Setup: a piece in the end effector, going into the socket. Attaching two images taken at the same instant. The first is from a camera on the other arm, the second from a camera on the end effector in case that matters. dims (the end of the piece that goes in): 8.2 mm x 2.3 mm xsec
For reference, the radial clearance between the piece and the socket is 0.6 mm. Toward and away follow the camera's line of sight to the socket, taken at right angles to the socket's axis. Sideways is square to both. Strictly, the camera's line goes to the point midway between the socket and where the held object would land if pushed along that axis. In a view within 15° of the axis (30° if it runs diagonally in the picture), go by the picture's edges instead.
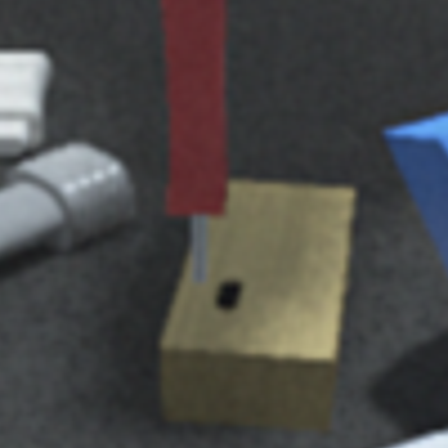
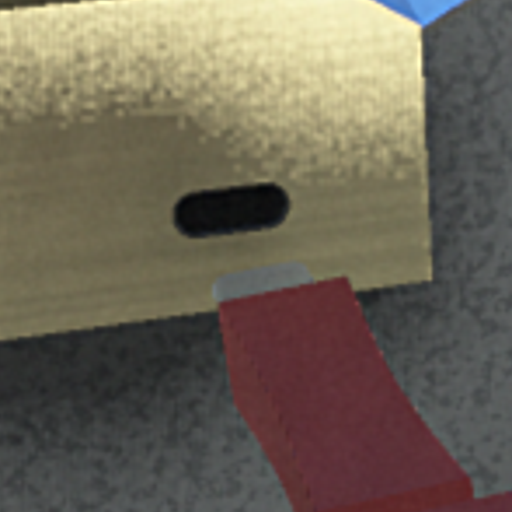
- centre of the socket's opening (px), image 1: (229, 294)
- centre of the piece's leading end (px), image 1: (200, 271)
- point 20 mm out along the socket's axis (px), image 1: (228, 189)
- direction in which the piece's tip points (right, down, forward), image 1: [-0.05, 0.82, 0.57]
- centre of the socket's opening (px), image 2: (231, 210)
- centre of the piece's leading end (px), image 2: (259, 280)
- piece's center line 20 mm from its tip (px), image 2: (308, 375)
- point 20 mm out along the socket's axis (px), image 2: (277, 297)
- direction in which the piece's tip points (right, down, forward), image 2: [-0.27, -0.38, 0.88]
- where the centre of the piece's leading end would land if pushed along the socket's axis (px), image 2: (248, 259)
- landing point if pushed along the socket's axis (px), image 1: (201, 296)
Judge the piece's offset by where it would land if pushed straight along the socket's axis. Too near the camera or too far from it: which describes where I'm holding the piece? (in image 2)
Too far from it.
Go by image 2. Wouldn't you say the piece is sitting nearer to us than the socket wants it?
No
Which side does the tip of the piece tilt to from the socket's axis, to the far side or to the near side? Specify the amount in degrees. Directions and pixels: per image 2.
0.0 degrees
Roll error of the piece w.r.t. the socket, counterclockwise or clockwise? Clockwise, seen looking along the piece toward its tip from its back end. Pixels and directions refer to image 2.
counterclockwise
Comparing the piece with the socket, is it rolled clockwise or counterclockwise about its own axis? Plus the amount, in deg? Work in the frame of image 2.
4.1 degrees counterclockwise
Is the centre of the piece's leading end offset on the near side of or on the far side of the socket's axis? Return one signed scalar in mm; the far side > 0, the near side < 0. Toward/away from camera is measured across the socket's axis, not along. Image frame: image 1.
0
